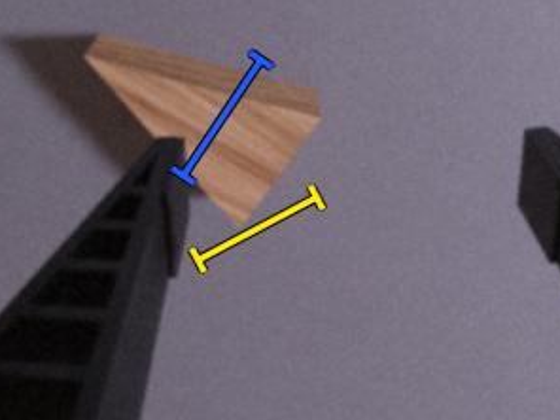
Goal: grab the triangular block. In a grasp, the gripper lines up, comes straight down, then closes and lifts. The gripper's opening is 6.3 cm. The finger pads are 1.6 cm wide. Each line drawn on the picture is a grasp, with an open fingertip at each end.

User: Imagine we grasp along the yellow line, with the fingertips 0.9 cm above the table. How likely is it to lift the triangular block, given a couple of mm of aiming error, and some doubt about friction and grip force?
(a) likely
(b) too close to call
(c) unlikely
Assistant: c
